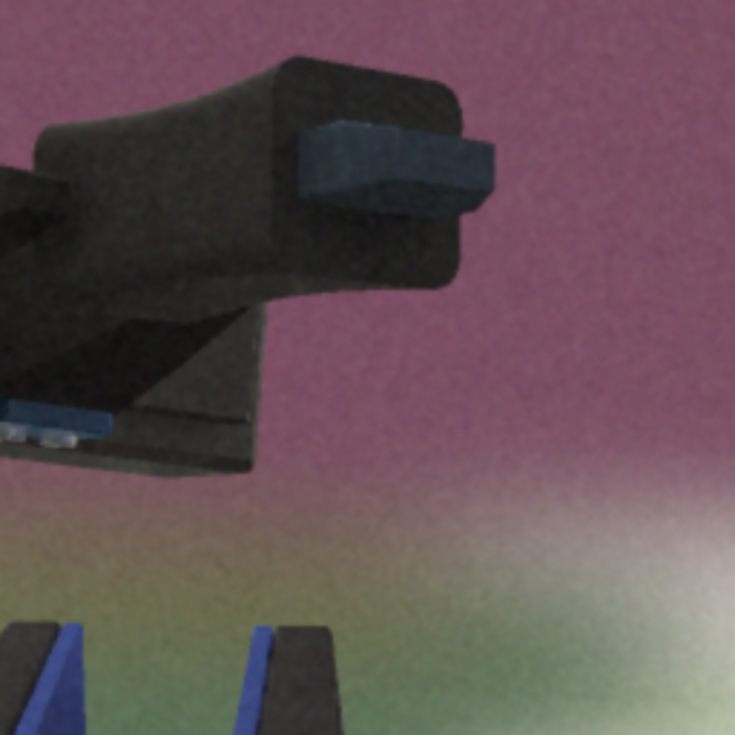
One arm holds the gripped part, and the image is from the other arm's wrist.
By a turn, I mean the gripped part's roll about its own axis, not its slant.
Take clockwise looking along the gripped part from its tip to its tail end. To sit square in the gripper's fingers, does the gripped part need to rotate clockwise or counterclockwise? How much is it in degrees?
4° clockwise
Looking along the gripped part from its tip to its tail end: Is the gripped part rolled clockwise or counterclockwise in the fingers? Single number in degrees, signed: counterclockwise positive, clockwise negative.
+4
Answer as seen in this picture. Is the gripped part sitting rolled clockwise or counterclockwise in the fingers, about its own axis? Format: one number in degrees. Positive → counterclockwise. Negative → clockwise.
+4
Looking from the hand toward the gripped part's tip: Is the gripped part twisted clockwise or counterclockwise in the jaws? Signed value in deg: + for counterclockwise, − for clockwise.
-4
